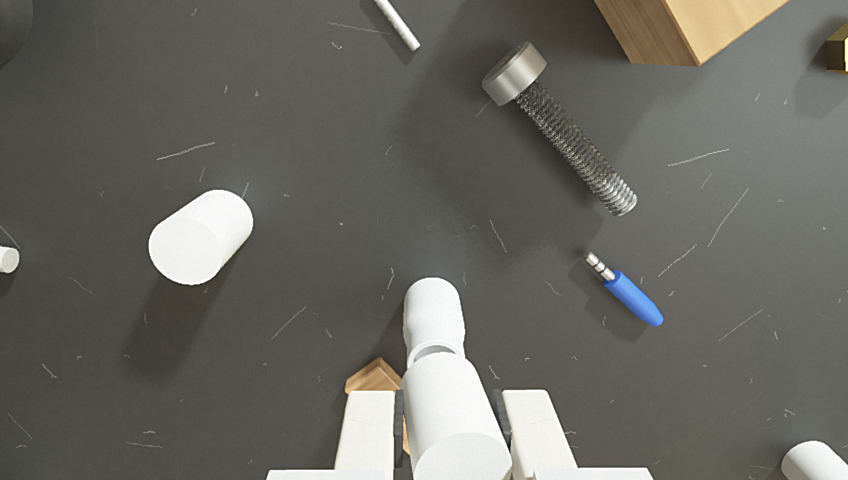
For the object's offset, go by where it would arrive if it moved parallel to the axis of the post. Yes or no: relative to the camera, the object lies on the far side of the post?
No
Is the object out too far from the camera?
No
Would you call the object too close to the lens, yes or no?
Yes
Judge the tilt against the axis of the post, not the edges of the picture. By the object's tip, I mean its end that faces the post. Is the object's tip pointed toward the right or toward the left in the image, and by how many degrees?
Toward the left, 7°
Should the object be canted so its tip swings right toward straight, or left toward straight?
Right
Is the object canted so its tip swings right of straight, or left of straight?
Left
